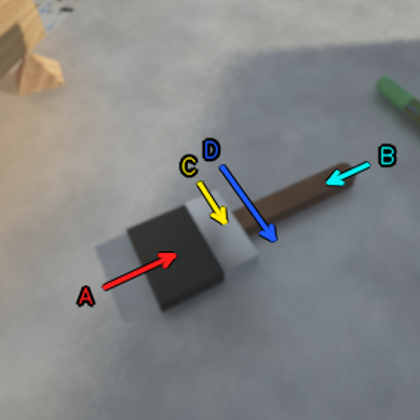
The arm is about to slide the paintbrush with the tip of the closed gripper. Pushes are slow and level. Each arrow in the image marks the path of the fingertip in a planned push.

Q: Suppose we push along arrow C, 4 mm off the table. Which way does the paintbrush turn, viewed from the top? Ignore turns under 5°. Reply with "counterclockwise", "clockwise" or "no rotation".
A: no rotation
